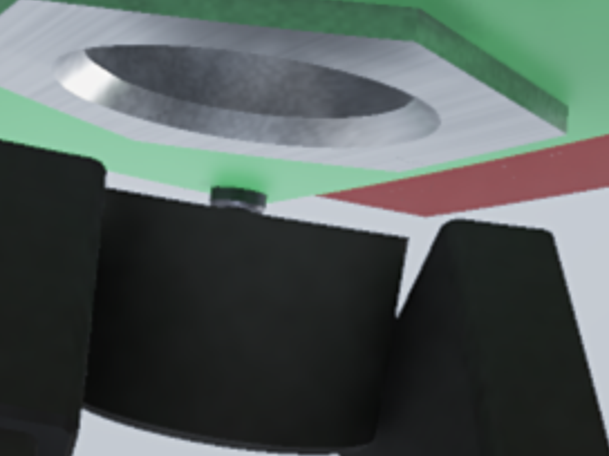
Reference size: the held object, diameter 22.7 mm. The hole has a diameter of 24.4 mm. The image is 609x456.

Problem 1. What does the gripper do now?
Swing the held object's rear end 8° nearer to the camera, pivoting on its leading end. Move the held object 0.0017 m to the left and 0.0012 m nearer to the camera. Then slide it straight in.
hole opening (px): (244, 103)
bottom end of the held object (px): (252, 213)
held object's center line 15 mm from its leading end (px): (216, 414)
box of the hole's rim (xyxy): [79, 53, 412, 142]
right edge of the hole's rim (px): (411, 125)
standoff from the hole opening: 0.0078 m
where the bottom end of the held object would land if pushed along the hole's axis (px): (267, 110)
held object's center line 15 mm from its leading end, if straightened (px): (221, 417)
